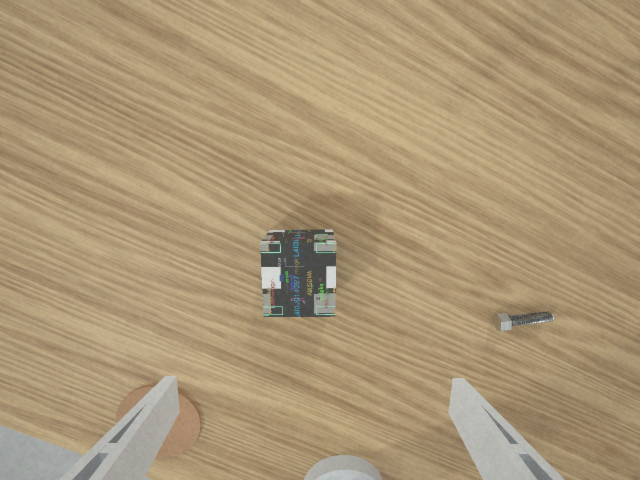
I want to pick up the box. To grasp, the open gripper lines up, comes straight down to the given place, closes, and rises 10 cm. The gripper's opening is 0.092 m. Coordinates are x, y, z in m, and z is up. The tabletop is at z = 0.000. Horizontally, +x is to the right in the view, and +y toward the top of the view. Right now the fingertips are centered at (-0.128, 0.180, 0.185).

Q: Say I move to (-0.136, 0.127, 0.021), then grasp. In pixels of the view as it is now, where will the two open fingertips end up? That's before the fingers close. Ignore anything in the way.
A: (254, 315) and (357, 316)

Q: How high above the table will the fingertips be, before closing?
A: 0.021 m

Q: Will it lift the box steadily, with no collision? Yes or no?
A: No

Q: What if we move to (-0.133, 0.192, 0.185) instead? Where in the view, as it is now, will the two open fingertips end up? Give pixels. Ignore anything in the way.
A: (158, 362) and (438, 364)

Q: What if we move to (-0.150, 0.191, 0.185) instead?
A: (107, 366) and (388, 368)

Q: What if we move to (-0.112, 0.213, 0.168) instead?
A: (233, 283) and (482, 286)

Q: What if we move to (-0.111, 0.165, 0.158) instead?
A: (248, 380) and (460, 382)
